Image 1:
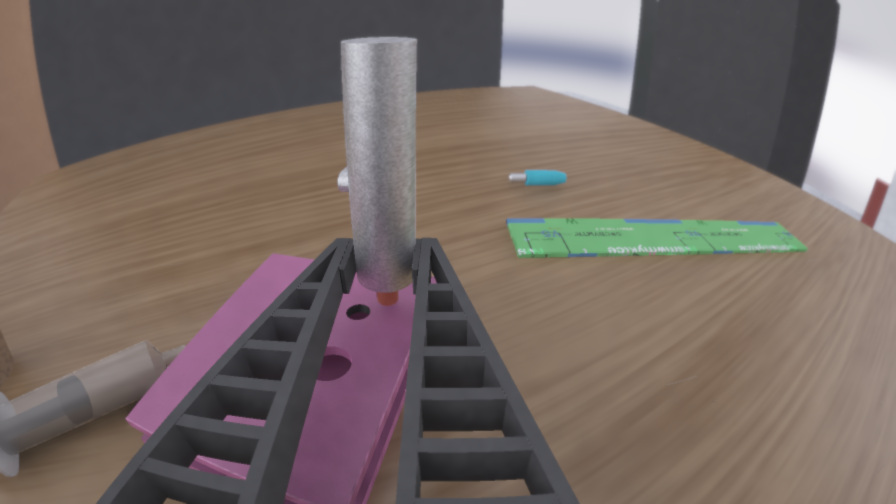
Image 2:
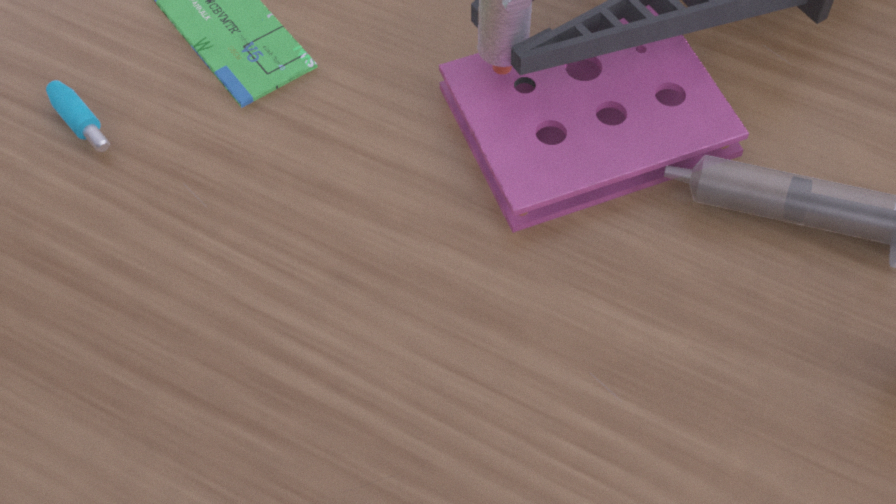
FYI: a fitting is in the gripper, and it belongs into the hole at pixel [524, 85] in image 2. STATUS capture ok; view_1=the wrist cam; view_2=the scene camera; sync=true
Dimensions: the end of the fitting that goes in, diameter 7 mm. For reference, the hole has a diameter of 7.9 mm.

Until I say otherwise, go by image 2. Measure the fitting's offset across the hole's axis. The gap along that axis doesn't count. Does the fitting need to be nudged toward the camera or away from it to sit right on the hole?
Toward it
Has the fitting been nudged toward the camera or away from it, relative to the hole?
Away from it
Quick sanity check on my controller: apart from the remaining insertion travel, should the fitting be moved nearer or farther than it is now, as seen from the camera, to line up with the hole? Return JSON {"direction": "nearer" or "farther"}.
{"direction": "nearer"}
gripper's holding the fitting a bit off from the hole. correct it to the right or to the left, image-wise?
to the right
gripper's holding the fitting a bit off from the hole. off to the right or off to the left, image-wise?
to the left
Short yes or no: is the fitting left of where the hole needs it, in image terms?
Yes
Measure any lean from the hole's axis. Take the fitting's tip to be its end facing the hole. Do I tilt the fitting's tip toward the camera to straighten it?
No.
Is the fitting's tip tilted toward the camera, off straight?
Yes.
